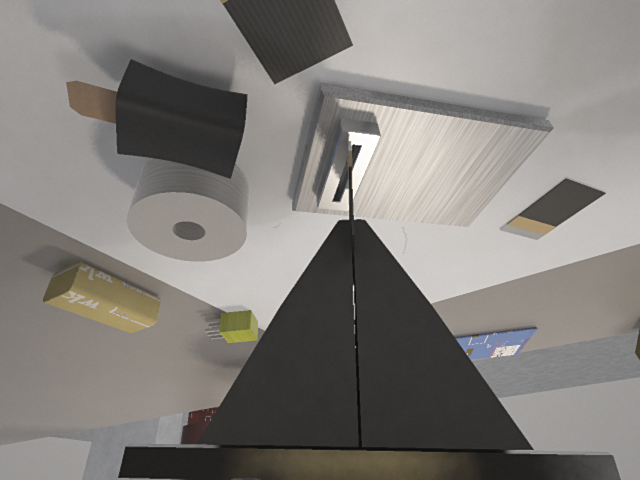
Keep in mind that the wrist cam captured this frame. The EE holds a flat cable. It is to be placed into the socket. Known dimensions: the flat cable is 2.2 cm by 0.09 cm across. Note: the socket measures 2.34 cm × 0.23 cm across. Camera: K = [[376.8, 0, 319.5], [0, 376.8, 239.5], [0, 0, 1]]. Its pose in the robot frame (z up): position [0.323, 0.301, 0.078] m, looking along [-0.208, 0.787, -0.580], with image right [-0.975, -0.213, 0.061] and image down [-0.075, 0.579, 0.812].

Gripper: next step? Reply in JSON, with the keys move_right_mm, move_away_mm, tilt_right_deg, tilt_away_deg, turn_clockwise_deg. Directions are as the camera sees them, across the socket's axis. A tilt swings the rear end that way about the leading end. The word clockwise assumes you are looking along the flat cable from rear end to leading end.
{"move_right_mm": -1.3, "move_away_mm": 3.2, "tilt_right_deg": 5, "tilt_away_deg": 3, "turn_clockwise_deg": 16}
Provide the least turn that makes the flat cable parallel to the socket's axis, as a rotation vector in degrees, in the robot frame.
[-1, -5, 0]
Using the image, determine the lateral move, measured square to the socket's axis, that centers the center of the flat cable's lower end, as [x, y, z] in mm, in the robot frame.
[0.0, 3.5, 0.0]
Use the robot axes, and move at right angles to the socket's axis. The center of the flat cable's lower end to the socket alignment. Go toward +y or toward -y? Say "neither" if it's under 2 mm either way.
+y
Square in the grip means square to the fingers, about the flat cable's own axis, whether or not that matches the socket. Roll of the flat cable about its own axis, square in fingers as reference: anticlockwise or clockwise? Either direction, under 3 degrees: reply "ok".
ok
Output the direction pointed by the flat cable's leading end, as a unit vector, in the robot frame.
[-0.09, 0.01, -1.00]
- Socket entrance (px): x=345, y=175
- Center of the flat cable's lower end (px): x=349, y=171
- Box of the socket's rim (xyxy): [332, 144, 361, 202]
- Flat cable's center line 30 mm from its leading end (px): x=352, y=257
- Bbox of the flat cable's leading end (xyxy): [348, 140, 351, 198]
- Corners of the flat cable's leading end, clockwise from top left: x=348, y=141, x=351, y=140, x=351, y=197, x=348, y=198
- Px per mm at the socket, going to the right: 3.4
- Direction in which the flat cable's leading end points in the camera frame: [0.03, -0.80, 0.61]
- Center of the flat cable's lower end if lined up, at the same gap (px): x=346, y=180
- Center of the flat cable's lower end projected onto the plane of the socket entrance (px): x=349, y=167
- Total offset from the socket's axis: 3.5 mm
